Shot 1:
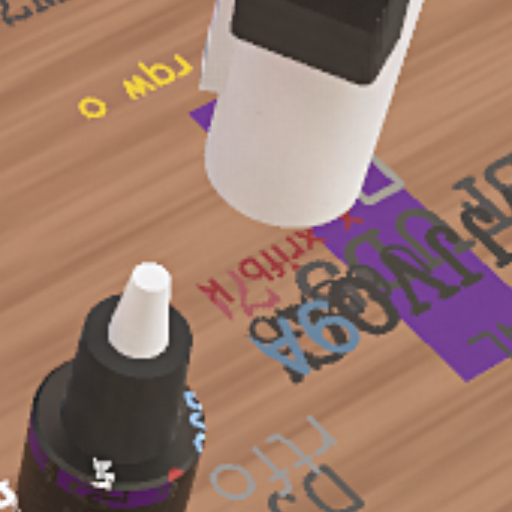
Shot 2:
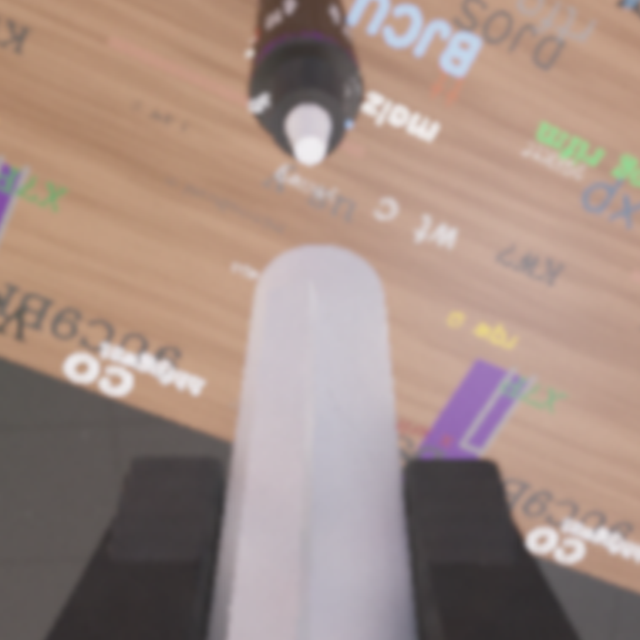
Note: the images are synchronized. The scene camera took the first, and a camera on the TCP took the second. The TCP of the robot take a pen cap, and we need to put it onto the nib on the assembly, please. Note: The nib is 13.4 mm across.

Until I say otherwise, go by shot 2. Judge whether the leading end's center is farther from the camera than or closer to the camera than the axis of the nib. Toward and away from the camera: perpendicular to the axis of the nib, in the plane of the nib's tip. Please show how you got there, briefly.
Shot 2: leading end at (319, 299), nib at (310, 150)
Shot 1: leading end at (283, 166), nib at (151, 277)
Let g be the gap along the axis, d the offset away from shot 2's camera, and s the offset to the right in shot 2
s ≈ -0.1 mm
In shot 2 it looks 18.7 mm out along the axis: 0.4 g + 0.92 d = 18.7
In shot 1 it looks 13.6 mm out along the axis: 0.67 g - 0.14 d + 0.73 s = 13.6
Solving: g = 22.6 mm, d = 10.5 mm
Answer: farther

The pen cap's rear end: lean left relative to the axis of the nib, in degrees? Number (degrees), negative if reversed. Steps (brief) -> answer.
Leading end at (319, 299)
30 mm back along its center line: (315, 482)
If it were straight, that would be at (331, 476)
The difference has a component of 15.7 px left
At about 10.65 px/mm, that's 15.7 / 10.65 = 1.5 mm
Its rear end leans asin(1.5 / 30) = 3° that way, so its leading end points right
Answer: 3

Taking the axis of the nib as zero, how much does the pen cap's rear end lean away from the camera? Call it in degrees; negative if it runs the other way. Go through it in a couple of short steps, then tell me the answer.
If it were straight, the pen cap would be seen about 33° from end-on
It's seen about 34° from end-on
Its rear end leans 34 - 33 = 1° farther from the camera, so its leading end points closer to the camera
Answer: 1
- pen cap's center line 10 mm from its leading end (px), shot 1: (302, 100)
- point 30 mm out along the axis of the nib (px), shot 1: (196, 78)
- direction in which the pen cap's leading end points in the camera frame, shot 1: [-0.10, 0.59, 0.80]
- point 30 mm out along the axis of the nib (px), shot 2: (317, 255)
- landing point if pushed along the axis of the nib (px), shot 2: (313, 215)
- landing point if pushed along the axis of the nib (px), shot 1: (243, 313)
